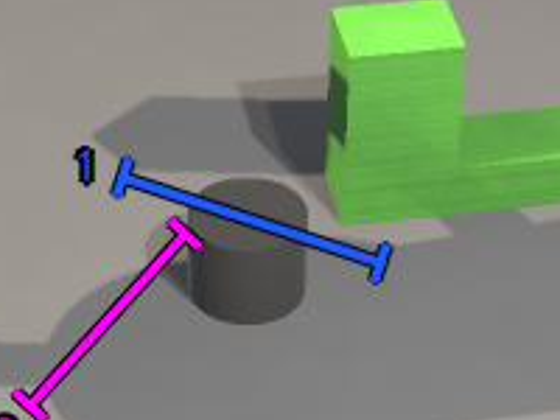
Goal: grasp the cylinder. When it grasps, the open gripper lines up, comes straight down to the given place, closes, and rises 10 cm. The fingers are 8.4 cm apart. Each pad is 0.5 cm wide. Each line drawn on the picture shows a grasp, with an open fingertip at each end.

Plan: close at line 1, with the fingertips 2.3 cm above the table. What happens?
It's held firmly, and lifts cleanly.
